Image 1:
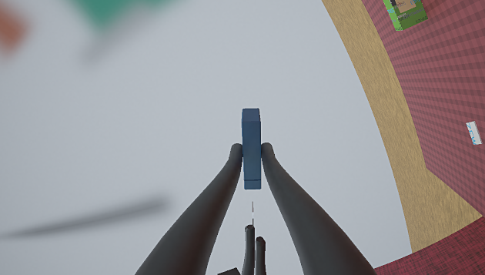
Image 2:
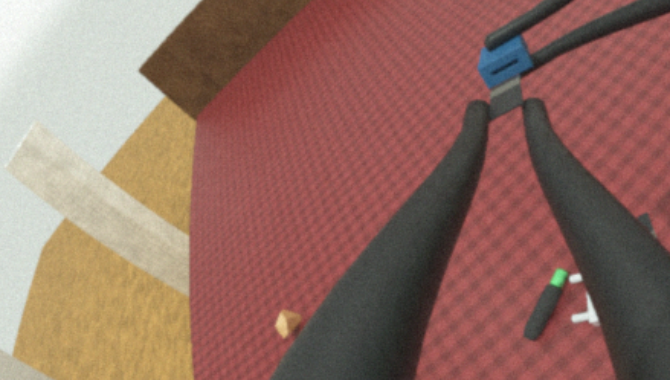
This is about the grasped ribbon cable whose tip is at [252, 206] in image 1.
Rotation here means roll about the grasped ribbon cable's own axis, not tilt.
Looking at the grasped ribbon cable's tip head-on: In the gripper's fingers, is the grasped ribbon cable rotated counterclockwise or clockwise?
Clockwise
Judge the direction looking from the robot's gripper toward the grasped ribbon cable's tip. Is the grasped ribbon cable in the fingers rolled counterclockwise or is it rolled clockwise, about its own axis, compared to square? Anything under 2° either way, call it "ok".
Counterclockwise
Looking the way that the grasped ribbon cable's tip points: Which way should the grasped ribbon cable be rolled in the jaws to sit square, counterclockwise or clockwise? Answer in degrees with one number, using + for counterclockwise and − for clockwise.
-27
